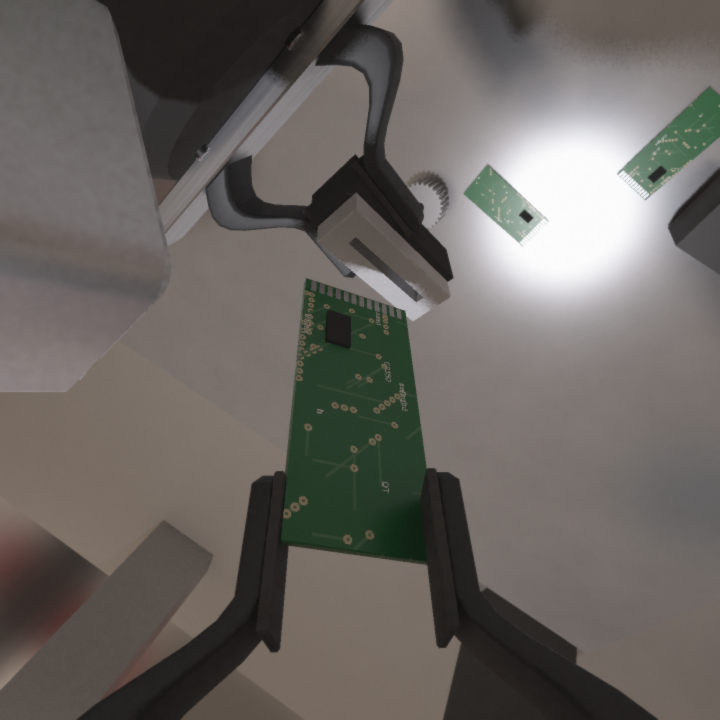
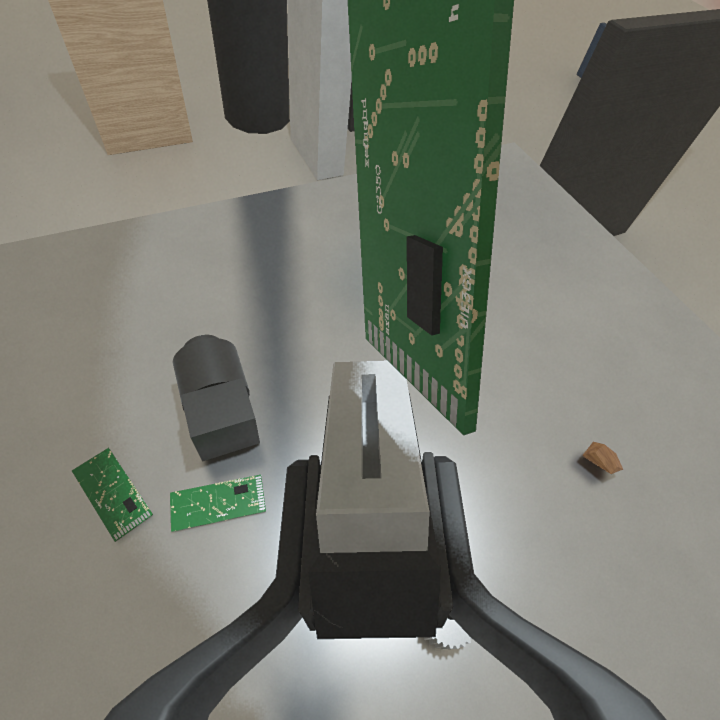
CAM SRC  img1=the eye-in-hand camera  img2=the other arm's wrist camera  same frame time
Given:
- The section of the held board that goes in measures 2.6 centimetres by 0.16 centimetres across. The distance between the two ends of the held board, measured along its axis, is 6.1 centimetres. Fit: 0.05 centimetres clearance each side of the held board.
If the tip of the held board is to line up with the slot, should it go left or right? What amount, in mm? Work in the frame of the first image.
8 mm right
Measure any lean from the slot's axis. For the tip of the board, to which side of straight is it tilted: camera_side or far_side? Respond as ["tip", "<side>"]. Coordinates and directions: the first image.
["tip", "far_side"]
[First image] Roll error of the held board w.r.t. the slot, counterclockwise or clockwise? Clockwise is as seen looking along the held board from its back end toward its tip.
counterclockwise
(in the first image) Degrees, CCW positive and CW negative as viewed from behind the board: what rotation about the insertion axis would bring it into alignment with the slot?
-23.0°
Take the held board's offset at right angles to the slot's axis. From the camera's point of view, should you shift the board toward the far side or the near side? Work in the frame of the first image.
The far side
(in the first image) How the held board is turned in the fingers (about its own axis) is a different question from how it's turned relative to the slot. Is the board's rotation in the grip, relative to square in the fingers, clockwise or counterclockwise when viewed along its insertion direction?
Clockwise
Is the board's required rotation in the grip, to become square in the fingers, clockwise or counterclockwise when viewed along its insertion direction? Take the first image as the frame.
Counterclockwise
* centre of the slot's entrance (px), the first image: [388, 272]
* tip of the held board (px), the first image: [356, 296]
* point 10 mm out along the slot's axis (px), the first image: [390, 297]
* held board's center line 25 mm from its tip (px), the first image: [358, 374]
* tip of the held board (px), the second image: [411, 378]
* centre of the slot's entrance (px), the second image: [369, 417]
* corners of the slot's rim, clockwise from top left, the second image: [361, 374], [375, 374], [381, 478], [361, 478]
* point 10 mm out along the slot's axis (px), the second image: [368, 359]
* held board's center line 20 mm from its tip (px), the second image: [411, 221]
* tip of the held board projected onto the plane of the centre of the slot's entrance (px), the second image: [409, 442]
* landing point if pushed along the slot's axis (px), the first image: [355, 269]
